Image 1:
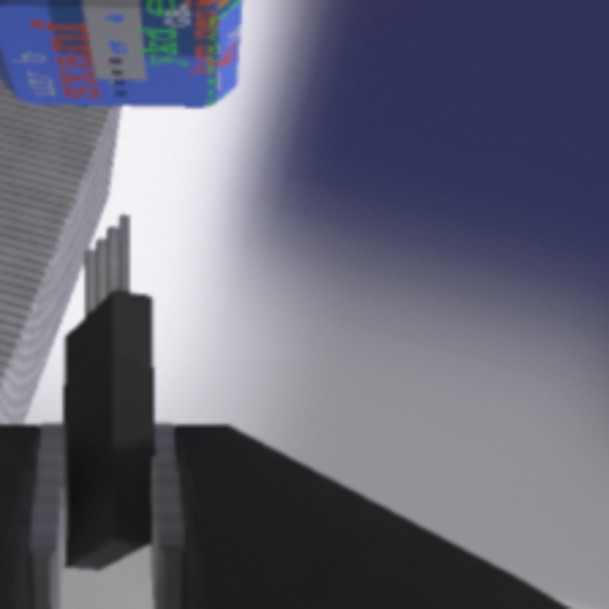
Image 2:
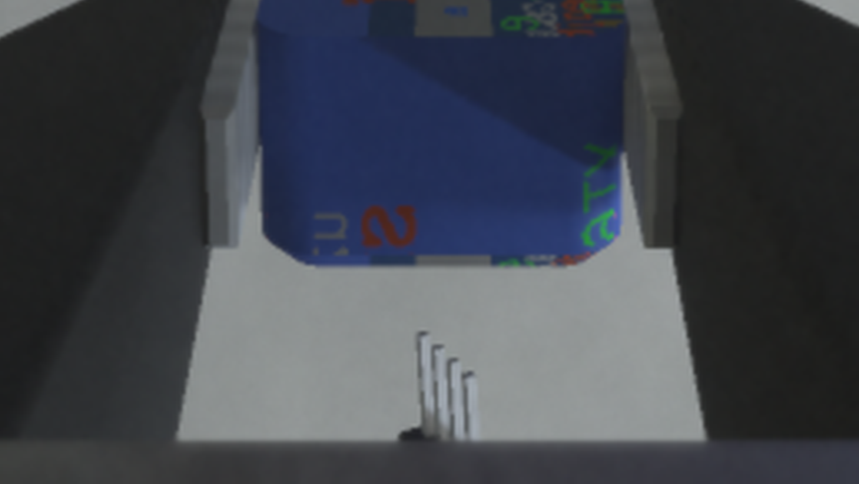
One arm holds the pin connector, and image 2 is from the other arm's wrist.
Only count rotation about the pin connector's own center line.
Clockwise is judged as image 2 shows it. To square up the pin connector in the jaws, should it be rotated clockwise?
Yes

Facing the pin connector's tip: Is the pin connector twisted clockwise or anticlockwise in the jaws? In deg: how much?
Anticlockwise, 22°

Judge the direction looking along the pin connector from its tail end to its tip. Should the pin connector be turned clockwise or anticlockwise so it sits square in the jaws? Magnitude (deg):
Anticlockwise, 22°

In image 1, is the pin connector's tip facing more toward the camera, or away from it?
Away
